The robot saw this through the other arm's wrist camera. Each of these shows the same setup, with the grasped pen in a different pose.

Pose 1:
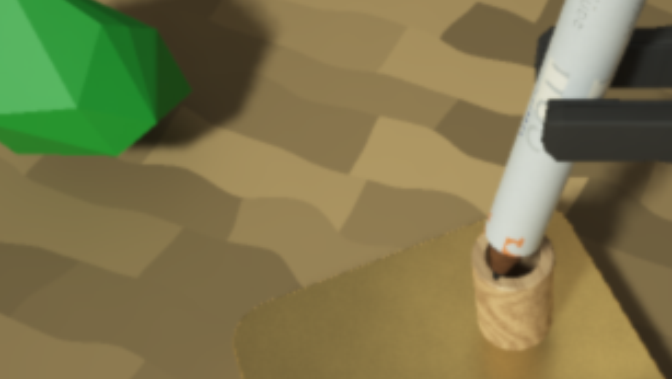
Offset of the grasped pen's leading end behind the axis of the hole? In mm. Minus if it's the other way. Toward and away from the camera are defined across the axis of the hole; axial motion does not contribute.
-7.6
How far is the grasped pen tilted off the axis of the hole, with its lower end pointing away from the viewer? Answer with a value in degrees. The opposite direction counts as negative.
-5
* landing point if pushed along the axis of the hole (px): (496,287)
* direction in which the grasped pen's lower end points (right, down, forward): [-0.24, 0.63, 0.74]

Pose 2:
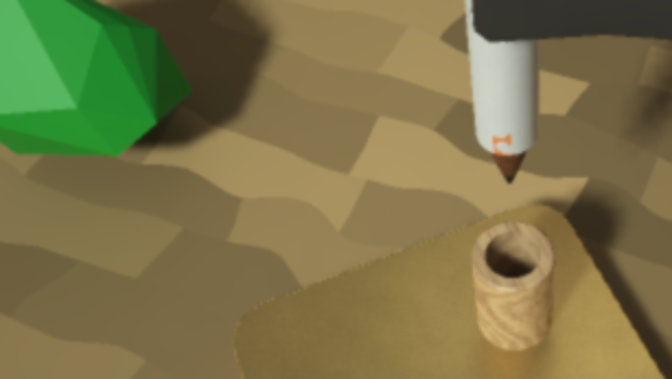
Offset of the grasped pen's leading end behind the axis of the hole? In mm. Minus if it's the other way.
0.0
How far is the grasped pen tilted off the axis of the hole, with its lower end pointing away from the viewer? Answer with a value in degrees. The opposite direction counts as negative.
0
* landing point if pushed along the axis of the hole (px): (512,254)
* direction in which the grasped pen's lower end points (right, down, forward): [0.04, 0.57, 0.82]

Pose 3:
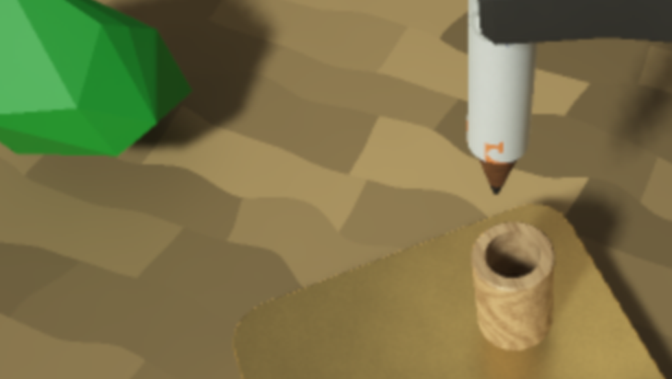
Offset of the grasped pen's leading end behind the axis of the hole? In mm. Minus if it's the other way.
-0.1
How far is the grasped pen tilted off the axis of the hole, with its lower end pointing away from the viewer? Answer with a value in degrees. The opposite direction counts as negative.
-3
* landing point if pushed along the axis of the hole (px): (500,255)
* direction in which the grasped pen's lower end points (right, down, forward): [-0.03, 0.62, 0.79]

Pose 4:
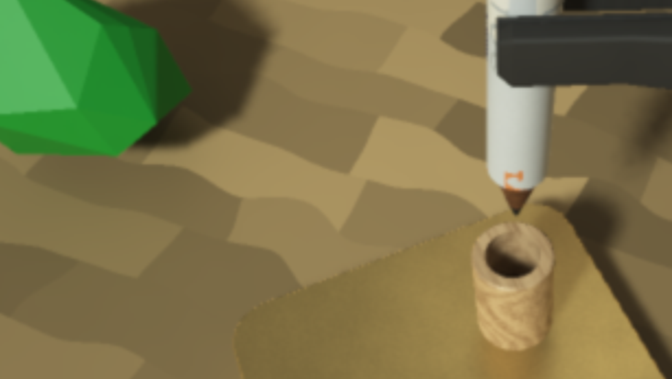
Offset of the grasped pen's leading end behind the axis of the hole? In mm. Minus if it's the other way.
-2.8
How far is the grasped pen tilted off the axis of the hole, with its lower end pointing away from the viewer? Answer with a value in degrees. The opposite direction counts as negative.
0
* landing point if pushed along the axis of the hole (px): (517,265)
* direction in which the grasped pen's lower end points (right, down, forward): [-0.01, 0.57, 0.82]

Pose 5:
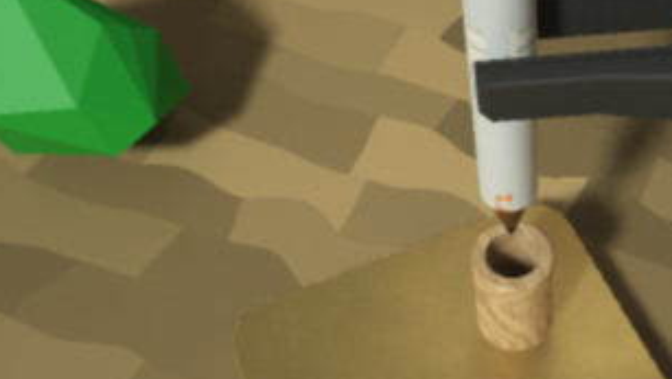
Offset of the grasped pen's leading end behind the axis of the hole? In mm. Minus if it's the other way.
-0.2
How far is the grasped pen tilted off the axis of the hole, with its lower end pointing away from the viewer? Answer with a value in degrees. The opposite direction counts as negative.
0
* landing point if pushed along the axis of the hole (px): (512,255)
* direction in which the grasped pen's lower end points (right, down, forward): [0.04, 0.57, 0.82]

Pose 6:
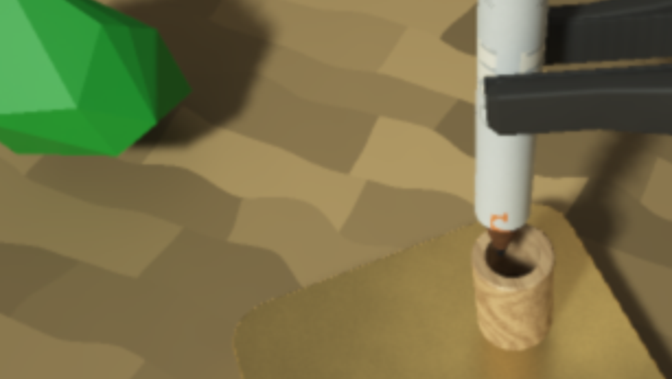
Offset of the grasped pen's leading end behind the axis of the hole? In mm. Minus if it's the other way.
0.1
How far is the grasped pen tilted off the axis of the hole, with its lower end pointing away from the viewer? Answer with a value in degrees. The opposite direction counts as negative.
-4
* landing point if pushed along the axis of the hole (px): (500,254)
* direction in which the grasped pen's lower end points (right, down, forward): [-0.03, 0.63, 0.77]

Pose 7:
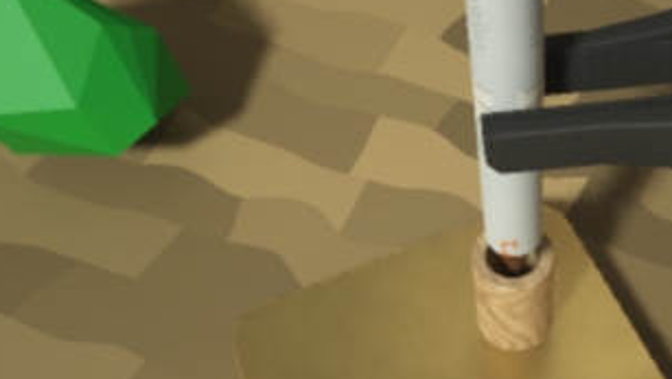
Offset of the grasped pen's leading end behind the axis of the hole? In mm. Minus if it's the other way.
-5.9
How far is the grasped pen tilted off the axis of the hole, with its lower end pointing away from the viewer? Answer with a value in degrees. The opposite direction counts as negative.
0
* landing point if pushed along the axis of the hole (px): (515,278)
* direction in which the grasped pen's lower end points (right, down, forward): [0.04, 0.57, 0.82]

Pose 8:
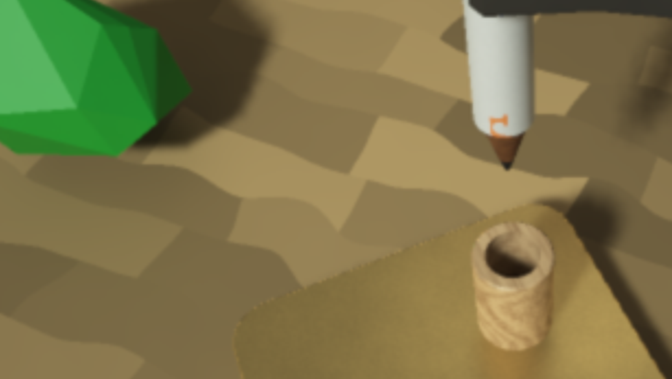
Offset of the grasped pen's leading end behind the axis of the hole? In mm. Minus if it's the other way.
3.5
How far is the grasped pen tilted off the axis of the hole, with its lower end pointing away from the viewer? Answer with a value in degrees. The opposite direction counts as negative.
-3
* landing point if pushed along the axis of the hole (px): (510,240)
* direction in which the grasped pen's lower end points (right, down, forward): [0.04, 0.62, 0.79]
